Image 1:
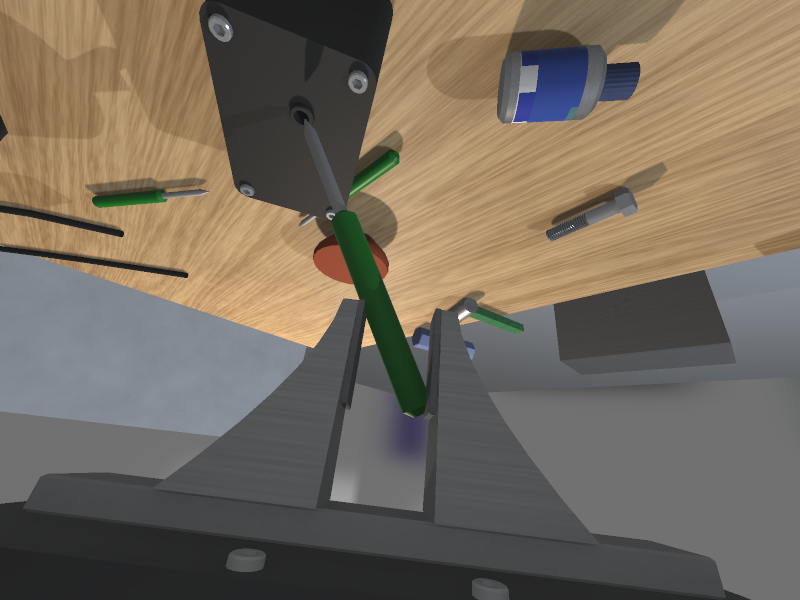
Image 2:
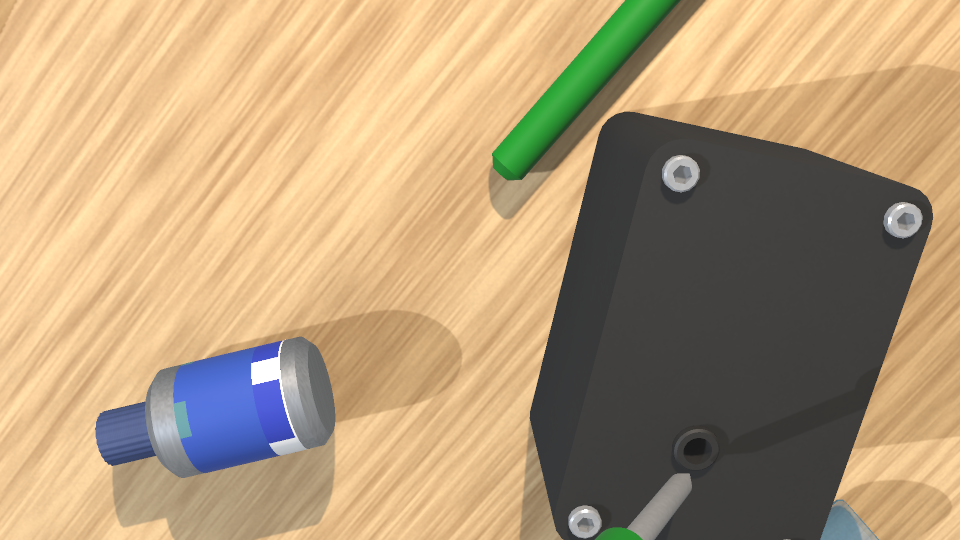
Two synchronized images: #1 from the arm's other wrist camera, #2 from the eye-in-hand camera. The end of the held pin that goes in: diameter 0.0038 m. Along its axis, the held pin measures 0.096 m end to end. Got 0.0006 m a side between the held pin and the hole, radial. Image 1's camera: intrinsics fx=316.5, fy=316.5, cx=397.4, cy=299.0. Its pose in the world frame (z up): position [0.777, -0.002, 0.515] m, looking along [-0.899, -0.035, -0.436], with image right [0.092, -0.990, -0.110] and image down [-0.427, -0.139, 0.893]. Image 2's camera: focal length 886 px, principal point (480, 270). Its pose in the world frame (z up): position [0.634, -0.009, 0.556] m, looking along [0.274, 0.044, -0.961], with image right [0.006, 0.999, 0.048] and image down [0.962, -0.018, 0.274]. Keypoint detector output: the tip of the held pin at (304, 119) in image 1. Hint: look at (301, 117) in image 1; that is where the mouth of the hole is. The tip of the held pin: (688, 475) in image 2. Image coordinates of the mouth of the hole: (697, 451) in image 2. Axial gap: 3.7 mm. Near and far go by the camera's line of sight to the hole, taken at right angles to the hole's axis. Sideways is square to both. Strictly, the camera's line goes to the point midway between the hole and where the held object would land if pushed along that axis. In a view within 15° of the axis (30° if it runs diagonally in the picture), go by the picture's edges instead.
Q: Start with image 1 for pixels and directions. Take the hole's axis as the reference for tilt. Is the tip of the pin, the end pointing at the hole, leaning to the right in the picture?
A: No

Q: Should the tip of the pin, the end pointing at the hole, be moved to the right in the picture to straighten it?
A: Yes

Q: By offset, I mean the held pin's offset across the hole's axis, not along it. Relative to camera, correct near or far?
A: Far

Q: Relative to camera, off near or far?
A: Near
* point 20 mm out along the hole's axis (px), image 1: (285, 160)
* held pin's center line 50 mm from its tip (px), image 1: (358, 257)
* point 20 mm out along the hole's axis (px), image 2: (735, 513)
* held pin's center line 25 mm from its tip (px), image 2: (647, 525)
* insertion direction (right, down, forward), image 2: [-0.05, -0.27, 0.96]
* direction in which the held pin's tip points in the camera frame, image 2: [0.44, -0.08, 0.89]
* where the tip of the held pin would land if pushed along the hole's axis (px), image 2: (682, 464)
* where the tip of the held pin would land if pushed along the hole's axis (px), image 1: (307, 112)
